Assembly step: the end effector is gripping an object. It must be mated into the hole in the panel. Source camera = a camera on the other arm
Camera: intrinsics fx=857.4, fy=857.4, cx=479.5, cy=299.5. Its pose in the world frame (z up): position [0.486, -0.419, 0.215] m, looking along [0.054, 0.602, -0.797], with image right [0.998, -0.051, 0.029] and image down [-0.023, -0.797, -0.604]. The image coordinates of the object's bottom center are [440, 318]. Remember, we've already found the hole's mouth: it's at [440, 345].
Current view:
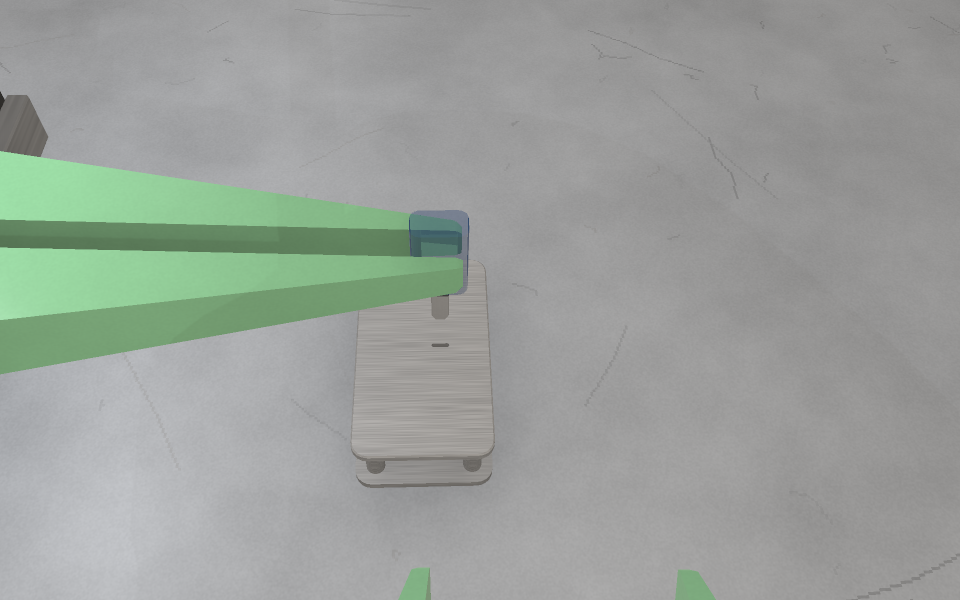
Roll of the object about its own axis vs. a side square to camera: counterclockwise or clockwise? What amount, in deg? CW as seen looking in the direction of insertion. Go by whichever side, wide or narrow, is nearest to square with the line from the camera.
0 degrees

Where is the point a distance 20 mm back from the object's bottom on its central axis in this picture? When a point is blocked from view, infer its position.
[439, 270]

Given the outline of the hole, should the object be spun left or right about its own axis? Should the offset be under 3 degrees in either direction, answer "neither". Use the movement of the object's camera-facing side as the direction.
neither

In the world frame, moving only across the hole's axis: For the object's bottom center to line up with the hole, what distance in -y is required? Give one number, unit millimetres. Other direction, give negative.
-0.1

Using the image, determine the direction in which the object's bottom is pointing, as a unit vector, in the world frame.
[0.00, 0.00, -1.00]

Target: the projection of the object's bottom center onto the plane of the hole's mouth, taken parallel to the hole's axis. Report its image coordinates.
[440, 345]

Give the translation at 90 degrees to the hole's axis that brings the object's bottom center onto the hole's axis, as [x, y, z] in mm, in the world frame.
[-0.1, 0.1, 0.0]

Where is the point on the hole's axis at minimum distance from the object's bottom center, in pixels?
[440, 318]

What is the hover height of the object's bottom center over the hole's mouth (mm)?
12.8 mm

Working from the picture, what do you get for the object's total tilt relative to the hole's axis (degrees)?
0 degrees
